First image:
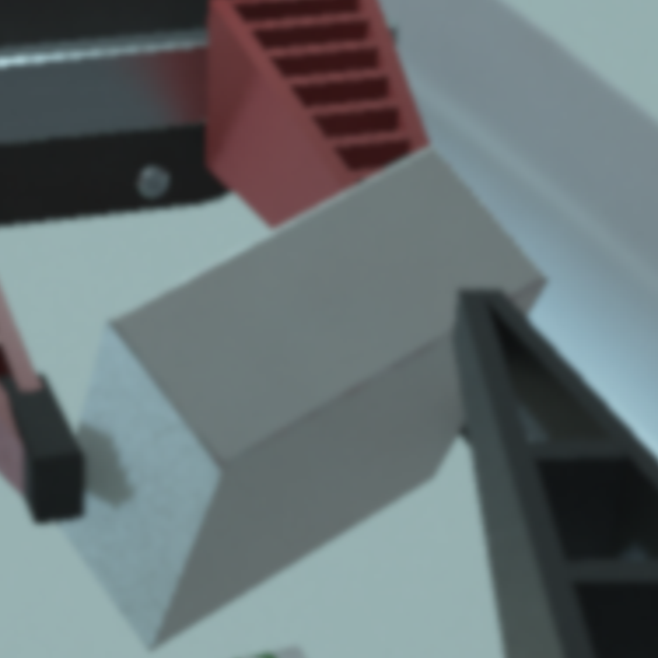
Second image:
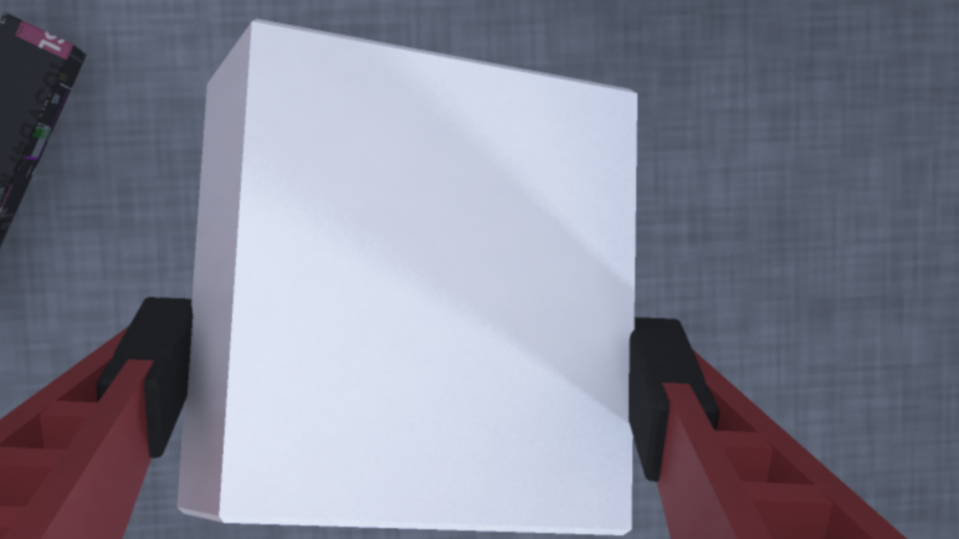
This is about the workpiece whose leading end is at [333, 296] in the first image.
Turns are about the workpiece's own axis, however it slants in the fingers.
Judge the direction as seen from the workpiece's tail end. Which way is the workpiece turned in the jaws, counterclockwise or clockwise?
Clockwise
